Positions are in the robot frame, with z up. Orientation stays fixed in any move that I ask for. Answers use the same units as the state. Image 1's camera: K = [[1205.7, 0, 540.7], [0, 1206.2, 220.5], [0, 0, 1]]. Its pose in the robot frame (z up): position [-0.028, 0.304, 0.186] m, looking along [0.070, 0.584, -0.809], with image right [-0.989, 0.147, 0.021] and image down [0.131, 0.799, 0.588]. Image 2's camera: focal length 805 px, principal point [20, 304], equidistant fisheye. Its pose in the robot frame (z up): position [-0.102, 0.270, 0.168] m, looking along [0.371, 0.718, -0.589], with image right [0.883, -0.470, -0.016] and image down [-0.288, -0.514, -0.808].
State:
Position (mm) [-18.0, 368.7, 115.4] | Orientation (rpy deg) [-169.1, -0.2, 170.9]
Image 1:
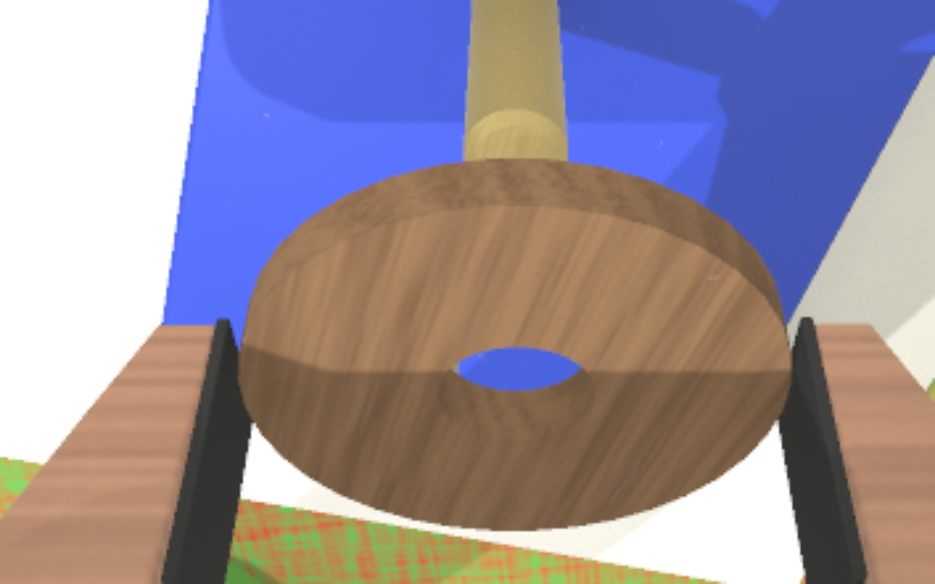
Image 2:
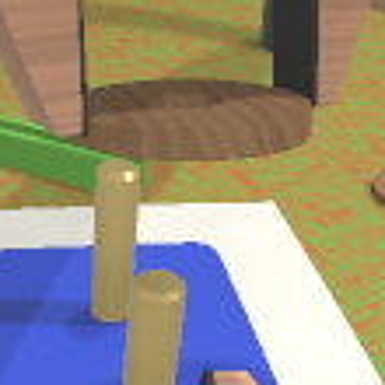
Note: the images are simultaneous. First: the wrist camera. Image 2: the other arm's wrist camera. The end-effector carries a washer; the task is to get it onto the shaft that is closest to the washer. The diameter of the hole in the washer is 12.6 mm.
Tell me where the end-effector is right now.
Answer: [-18.0, 368.7, 115.4]
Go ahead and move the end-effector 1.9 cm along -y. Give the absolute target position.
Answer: [-18.0, 349.7, 115.4]
